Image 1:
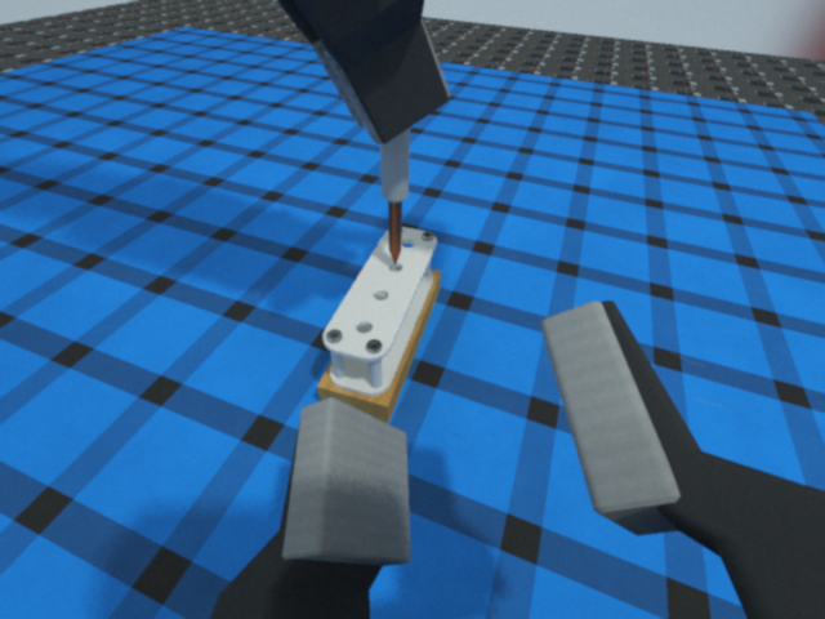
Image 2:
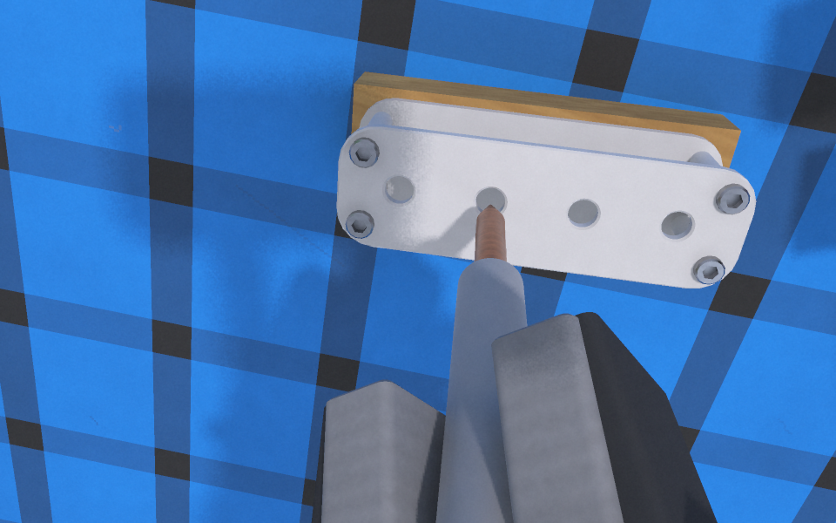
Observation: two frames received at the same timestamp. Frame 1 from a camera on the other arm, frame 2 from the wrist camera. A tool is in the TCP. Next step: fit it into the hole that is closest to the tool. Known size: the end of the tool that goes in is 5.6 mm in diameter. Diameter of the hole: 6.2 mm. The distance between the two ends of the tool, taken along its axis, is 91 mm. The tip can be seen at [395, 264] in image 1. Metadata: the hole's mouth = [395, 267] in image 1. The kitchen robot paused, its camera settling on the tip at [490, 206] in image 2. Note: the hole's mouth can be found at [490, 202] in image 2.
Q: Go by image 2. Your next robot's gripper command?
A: It's lined up and straight, so guide it straight in.
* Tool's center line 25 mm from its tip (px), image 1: [395, 216]
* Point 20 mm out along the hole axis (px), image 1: [395, 230]
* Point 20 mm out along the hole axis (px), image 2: [489, 242]
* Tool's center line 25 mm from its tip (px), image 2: [490, 259]
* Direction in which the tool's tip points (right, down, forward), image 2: [0.09, -0.45, 0.89]
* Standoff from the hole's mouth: 1.8 mm
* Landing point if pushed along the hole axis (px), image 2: [490, 203]
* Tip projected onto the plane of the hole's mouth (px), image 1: [395, 267]
